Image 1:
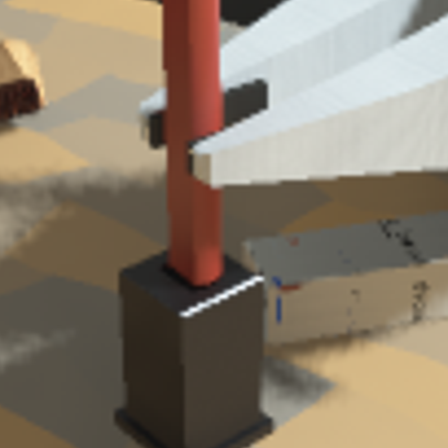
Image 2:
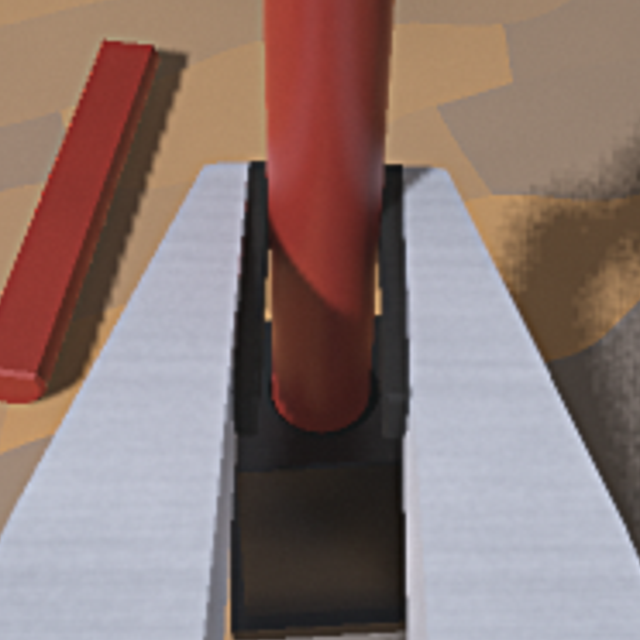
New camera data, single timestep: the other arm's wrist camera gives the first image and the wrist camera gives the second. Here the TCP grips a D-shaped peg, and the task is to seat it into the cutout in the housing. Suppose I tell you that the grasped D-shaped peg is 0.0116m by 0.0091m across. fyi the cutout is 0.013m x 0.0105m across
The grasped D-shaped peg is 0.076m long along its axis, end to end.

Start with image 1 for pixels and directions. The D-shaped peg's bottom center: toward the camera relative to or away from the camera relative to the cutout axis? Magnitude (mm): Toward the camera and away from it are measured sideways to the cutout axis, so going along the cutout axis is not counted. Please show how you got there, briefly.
Image 1: bottom at [195, 271], cutout at [190, 273]
Image 2: bottom at [321, 393], cutout at [324, 387]
Let g be the gap along the axis, d the offset away from image 1's camera, and s the offset to the right in image 1
s ≈ 1.1 mm
In image 1 it looks 0.2 mm out along the axis: 0.83 g + 0.56 d = 0.2
In image 2 it looks -0.8 mm out along the axis: 0.55 g - 0.46 d - 0.7 s = -0.8
Solving: g = 0.1 mm, d = 0.2 mm
Final answer: away, 0.2 mm
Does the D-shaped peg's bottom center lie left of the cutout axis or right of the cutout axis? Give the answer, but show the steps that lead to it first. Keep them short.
Bottom at [195, 271], cutout at [190, 273]
Gap along the axis ≈ 0.2 mm
Pushed straight in, it lands at [195, 272]
Its miss has a component of 5.0 px right
Scale that way ≈ 4.74 px/mm
Offset = 5.0 / 4.74 = 1.1 mm
Final answer: right
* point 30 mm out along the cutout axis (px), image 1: [187, 148]
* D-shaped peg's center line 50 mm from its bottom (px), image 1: [190, 57]
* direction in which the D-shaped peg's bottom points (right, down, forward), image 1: [0.02, 0.89, 0.46]
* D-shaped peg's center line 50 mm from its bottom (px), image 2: [327, 99]
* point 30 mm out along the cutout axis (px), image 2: [328, 228]
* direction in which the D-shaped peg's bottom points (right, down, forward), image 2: [-0.03, 0.71, 0.71]
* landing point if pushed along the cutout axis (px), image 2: [321, 394]
